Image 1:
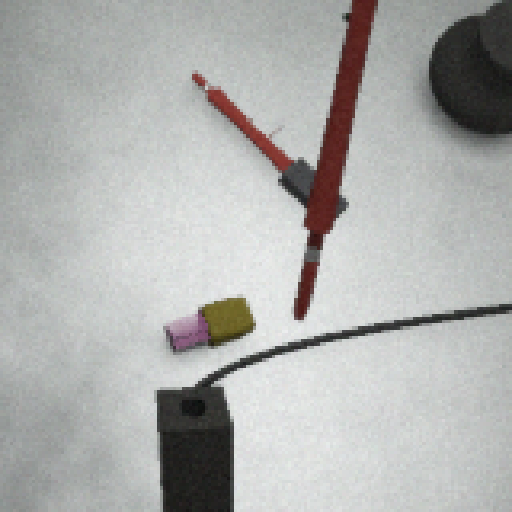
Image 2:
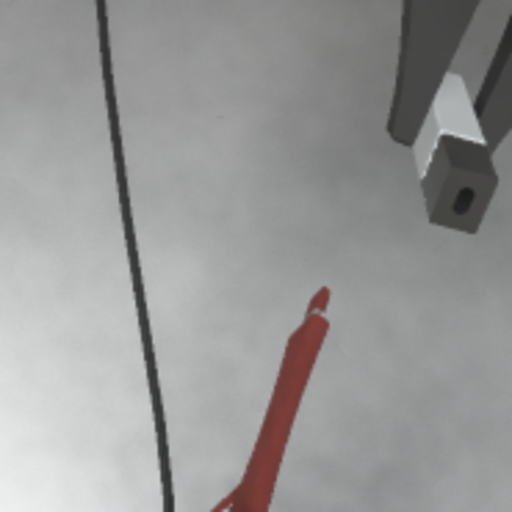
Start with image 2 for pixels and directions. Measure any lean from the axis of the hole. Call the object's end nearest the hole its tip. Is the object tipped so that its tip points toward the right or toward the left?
Its tip points toward the right.
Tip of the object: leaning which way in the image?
Right
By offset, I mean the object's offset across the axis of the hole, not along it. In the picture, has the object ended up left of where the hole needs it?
Yes
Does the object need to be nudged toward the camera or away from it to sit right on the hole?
Toward it
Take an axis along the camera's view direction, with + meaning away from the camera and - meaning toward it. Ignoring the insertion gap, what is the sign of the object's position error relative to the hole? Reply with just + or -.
+
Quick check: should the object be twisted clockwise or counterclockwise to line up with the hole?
counterclockwise
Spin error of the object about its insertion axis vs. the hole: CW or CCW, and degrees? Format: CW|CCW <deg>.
CW 19
